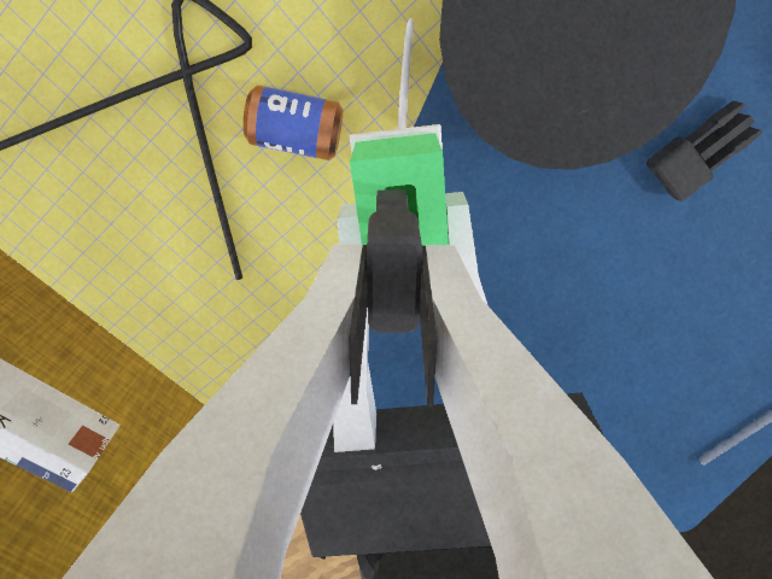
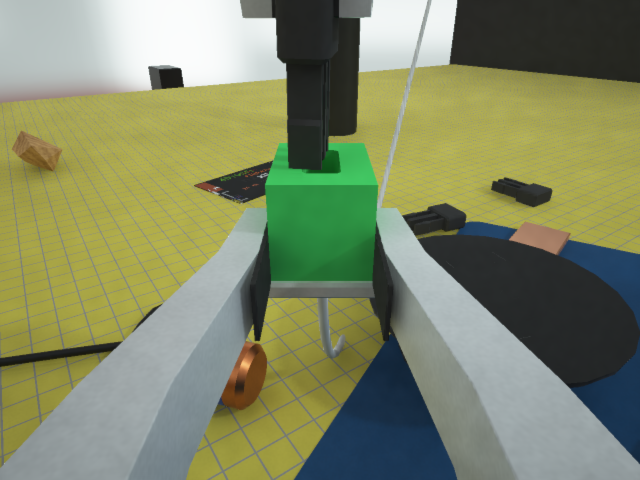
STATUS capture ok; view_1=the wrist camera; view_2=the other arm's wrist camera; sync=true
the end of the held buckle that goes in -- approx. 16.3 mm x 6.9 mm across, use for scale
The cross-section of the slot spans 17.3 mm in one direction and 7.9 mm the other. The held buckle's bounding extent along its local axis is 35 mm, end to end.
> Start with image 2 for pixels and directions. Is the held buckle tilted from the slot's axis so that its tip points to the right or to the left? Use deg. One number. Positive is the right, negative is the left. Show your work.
Tip at (309, 158)
30 mm back along its center line: (309, 4)
If it were straight, that would be at (307, 4)
The difference has a component of 2.4 px to the right
At about 5.3 px/mm, that's 2.4 / 5.3 = 0.5 mm
Its tail end leans asin(0.5 / 30) = 1° that way, so its tip points to the left
So: -1
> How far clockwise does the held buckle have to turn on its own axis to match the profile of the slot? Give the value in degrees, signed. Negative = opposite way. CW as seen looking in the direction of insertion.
-7
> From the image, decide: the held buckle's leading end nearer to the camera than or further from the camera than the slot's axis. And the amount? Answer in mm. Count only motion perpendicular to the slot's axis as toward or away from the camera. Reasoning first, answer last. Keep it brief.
Image 2: tip at (309, 158), slot at (321, 160)
Image 1: tip at (391, 219), slot at (402, 220)
Let g be the gap along the axis, d the offset away from image 2's camera, and s the offset to the right in image 2
s ≈ -2.7 mm
In image 2 it looks 0.6 mm out along the axis: 0.96 g + 0.29 d = 0.6
In image 1 it looks -0.4 mm out along the axis: 0.35 g - 0.94 d - 0.06 s = -0.4
Solving: g = 0.4 mm, d = 0.7 mm
So: further, 0.7 mm
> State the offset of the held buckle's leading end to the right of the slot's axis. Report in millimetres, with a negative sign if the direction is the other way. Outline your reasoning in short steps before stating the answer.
Tip at (309, 158), slot at (321, 160)
Gap along the axis ≈ 0.4 mm
Pushed straight in, it lands at (309, 159)
Its miss has a component of 12.0 px to the left
Scale that way ≈ 4.51 px/mm
Offset = 12.0 / 4.51 = 2.7 mm
So: -2.7
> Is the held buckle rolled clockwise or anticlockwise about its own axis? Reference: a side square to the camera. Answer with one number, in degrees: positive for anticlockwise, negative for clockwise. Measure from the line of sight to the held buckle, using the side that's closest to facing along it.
-8
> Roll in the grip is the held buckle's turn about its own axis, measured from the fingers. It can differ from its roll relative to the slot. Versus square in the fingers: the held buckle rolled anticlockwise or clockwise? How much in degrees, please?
0 degrees
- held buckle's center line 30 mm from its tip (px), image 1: (393, 276)
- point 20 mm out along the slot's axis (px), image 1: (404, 253)
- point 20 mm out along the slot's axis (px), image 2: (321, 63)
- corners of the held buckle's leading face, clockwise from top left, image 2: (299, 148), (328, 149), (321, 170), (288, 168)
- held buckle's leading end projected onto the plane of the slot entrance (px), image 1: (391, 218)
